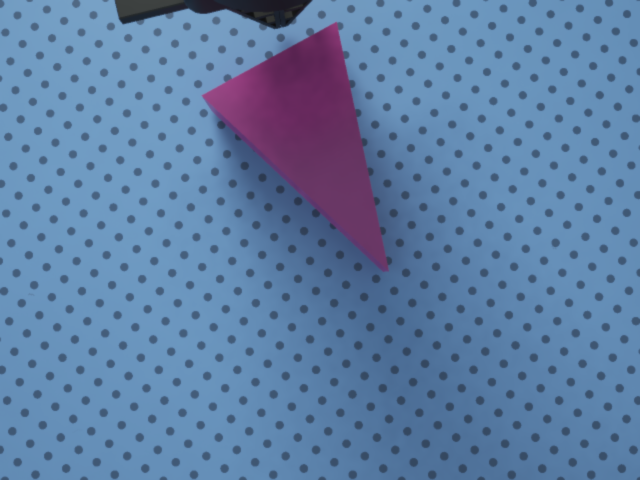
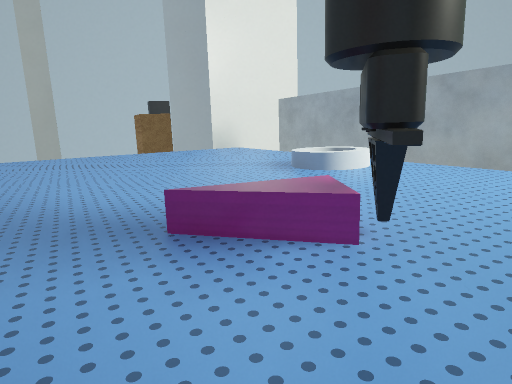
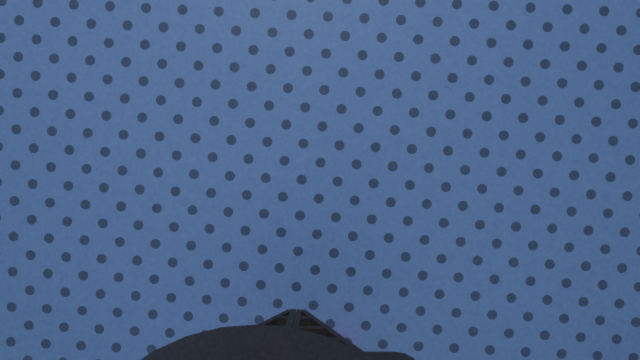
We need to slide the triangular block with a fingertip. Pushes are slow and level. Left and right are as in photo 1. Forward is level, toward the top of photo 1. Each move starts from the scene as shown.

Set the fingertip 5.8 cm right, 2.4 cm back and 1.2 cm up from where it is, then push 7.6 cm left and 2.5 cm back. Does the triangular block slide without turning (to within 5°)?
No

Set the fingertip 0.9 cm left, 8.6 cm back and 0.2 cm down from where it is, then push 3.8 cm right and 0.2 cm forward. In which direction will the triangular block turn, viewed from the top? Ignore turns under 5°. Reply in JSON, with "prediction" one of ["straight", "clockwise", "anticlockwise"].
{"prediction": "anticlockwise"}

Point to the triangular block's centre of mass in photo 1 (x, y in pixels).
(309, 135)

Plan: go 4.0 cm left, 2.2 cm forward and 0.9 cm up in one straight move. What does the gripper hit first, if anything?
Nothing

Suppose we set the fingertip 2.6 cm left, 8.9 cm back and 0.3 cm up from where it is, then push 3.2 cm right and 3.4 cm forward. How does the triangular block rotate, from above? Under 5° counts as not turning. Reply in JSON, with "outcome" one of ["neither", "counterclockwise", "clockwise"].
{"outcome": "clockwise"}

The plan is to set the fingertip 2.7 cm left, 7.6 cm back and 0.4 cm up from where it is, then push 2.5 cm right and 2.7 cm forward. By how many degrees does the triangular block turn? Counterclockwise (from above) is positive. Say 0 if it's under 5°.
-25

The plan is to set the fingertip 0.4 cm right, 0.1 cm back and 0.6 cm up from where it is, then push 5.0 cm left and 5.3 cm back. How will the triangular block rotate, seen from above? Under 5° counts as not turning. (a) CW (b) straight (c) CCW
c

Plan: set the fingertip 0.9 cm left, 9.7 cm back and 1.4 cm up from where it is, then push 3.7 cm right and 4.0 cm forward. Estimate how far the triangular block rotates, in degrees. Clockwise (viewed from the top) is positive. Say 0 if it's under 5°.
-35

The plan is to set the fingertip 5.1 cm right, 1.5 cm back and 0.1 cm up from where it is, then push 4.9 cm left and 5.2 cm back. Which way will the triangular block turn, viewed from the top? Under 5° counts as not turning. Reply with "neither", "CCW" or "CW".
CCW

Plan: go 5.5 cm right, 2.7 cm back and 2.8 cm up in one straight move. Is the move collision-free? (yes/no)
no

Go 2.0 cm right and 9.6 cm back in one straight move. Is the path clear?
No.
